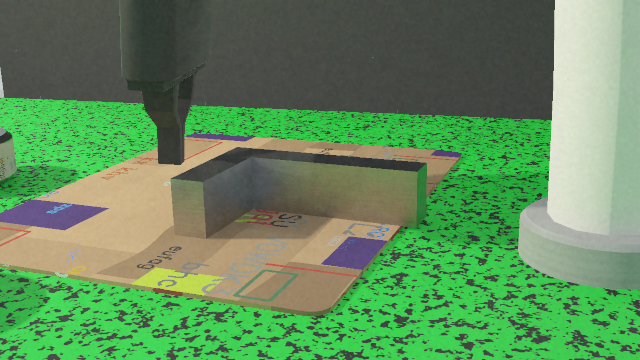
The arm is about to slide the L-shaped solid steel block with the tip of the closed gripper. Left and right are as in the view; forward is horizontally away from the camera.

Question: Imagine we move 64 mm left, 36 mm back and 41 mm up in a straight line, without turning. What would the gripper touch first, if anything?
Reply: Nothing
